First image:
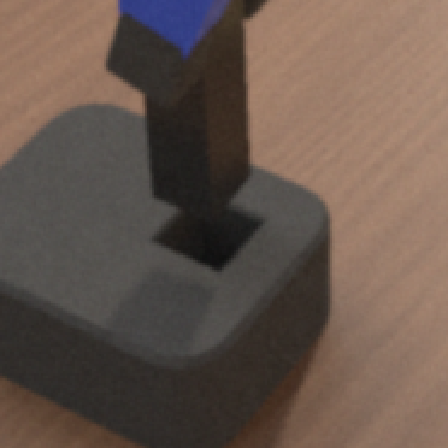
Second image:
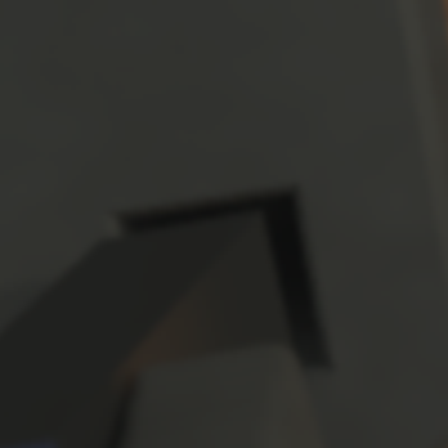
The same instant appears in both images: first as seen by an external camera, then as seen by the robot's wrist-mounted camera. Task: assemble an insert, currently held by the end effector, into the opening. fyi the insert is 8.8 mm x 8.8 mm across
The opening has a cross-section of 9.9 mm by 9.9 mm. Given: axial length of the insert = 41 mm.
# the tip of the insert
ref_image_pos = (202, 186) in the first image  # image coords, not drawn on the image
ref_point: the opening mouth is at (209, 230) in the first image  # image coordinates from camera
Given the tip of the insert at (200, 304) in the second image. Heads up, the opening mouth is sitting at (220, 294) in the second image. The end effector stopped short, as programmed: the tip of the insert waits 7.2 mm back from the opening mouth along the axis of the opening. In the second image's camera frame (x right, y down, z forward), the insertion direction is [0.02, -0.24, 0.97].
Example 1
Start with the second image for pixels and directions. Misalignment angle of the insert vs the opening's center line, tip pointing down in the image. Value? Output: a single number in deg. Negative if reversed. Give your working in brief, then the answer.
Tip at (200, 304)
20 mm back along its center line: (107, 411)
If it were straight, that would be at (135, 389)
The difference has a component of 22.4 px down in the image
At about 20.97 px/mm, that's 22.4 / 20.97 = 1.1 mm
Its back end leans asin(1.1 / 20) = 3° that way, so its tip points up in the image
Answer: -3
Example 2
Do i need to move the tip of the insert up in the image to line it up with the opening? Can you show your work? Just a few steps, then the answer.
Tip at (200, 304), opening at (220, 294)
Gap along the axis ≈ 7.2 mm
Pushed straight in, it lands at (219, 279)
Its miss has a component of 15.1 px up in the image
Scale that way ≈ 17.78 px/mm
Offset = 15.1 / 17.78 = 0.8 mm
Answer: No
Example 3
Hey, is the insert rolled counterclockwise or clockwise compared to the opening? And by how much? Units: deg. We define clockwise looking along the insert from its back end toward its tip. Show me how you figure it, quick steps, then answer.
Across its tip, its midline runs from (180, 224) to (219, 383)
Matched to the opening, that would run from (183, 224) to (216, 384)
So it's rolled about 2° counterclockwise
Answer: Counterclockwise, 2°
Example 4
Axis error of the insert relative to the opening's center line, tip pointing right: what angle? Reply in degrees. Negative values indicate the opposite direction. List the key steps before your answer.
Tip at (200, 304)
20 mm back along its center line: (107, 411)
If it were straight, that would be at (135, 389)
The difference has a component of 29.2 px left
At about 21.43 px/mm, that's 29.2 / 21.43 = 1.4 mm
Its back end leans asin(1.4 / 20) = 4° that way, so its tip points right
Answer: +4
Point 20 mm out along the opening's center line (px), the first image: (203, 113)
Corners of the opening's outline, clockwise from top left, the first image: (199, 191), (264, 220), (219, 270), (152, 240)
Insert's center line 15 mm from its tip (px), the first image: (196, 104)
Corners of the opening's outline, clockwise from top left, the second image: (115, 220), (292, 193), (325, 367), (150, 394)
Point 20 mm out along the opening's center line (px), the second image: (162, 373)
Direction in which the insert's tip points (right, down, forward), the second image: [0.09, -0.29, 0.95]
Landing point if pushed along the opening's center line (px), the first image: (203, 227)
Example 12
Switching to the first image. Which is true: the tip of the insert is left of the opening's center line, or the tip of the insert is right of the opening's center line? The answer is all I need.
Left
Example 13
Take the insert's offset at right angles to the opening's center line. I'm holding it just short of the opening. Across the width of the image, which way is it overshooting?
To the left.
